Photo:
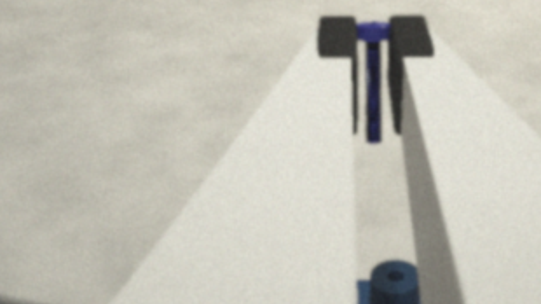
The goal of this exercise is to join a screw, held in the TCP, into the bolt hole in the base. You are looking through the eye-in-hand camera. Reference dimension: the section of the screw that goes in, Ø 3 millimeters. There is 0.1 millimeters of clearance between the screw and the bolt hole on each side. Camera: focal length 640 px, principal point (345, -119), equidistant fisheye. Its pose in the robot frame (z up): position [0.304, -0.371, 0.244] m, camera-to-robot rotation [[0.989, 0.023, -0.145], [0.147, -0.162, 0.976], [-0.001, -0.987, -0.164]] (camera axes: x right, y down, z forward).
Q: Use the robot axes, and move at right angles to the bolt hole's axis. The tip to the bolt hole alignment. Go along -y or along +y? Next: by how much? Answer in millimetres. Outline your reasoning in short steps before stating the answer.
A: Move right ≈ 4.9 mm, along [1.00, 0.07, 0.00]
Move to the far side ≈ -0.7 mm, along [-0.07, 1.00, 0.00]
y: 4.9 × 0.07 + -0.7 × 1.0 = -0.4 mm
=> -y, 0.4 mm
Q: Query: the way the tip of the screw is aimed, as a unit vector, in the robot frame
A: [0.05, -0.23, -0.97]
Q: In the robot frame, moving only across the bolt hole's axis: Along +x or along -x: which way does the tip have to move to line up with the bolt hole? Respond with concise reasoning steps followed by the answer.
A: Move right ≈ 4.9 mm, along [1.00, 0.07, 0.00]
Move to the far side ≈ -0.7 mm, along [-0.07, 1.00, 0.00]
x: 4.9 × 1.0 + -0.7 × -0.07 = 4.9 mm
=> +x
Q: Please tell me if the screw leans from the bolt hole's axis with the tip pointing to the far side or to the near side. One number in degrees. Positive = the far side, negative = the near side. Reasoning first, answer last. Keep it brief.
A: If it were straight, the screw would be seen about 57° from end-on
It's seen about 71° from end-on
Its back end leans 71 - 57 = 14° to the far side, so its tip points to the near side
=> -14
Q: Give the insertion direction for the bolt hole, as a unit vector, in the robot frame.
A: [0.00, 0.00, -1.00]
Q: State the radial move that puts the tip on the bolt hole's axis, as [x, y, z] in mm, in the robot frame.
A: [4.9, -0.4, 0.0]
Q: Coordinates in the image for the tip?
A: (373, 141)
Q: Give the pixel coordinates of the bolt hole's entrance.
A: (395, 276)
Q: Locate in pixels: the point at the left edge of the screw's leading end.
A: (364, 141)
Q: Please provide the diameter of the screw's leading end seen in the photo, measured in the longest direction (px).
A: 18 px
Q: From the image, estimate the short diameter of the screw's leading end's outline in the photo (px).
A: 6 px
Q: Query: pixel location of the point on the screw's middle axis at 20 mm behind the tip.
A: (373, 27)
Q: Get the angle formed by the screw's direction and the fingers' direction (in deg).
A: 104°
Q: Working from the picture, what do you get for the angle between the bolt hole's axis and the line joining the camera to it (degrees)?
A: 45°
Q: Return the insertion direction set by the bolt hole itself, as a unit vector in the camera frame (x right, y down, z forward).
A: [0.00, 0.99, 0.16]
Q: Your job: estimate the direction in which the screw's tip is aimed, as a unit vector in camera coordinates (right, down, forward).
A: [0.01, 1.00, -0.07]
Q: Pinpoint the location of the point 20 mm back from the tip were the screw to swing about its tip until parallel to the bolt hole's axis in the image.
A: (375, 35)
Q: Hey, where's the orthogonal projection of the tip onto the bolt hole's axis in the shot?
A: (402, 144)
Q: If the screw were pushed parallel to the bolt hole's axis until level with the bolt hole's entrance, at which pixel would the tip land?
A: (370, 273)
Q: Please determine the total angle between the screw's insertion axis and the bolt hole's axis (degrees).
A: 14°
